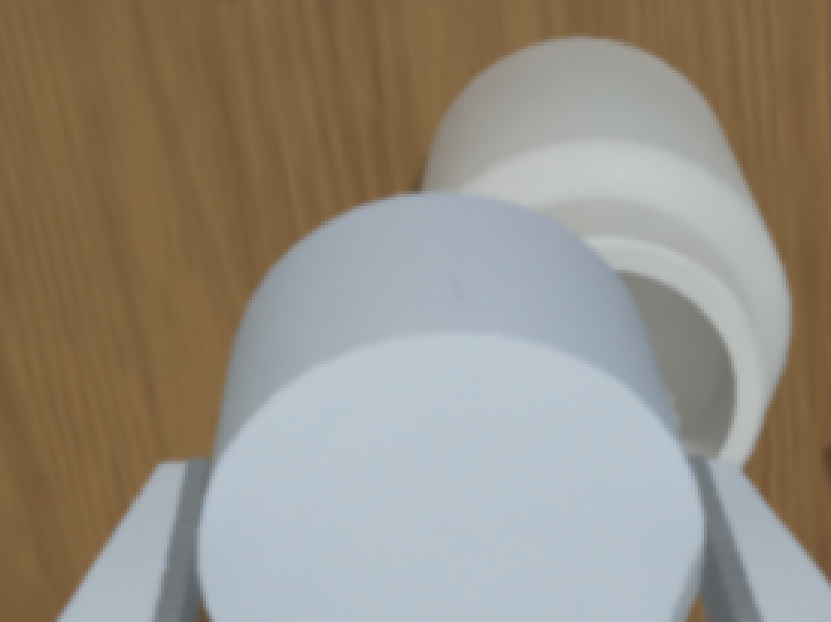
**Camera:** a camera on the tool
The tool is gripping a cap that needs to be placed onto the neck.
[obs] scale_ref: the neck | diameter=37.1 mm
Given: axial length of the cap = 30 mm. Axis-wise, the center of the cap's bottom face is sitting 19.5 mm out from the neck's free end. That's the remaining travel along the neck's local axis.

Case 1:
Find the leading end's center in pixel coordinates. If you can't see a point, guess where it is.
(441, 393)
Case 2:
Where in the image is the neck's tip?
(598, 400)
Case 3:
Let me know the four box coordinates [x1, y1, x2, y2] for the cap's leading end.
[229, 192, 651, 568]
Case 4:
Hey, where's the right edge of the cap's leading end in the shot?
(652, 385)
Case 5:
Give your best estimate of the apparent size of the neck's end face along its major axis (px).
322 px
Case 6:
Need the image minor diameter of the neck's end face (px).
295 px
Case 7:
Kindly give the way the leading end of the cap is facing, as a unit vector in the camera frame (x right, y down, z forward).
[-0.04, -0.52, 0.85]
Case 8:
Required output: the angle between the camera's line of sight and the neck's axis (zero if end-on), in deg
23°
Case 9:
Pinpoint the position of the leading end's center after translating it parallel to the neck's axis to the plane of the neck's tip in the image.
(450, 324)
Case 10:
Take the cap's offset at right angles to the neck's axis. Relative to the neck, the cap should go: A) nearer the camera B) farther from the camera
B
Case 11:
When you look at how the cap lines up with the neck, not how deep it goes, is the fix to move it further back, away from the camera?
Yes
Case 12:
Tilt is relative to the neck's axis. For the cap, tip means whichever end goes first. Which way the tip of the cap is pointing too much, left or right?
It points too much to the left.
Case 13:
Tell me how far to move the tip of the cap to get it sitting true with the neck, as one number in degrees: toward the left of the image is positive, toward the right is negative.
-4°
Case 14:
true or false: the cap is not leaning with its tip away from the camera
true
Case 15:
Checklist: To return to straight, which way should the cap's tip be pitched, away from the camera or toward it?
The tip should be pitched 5° away from the camera.
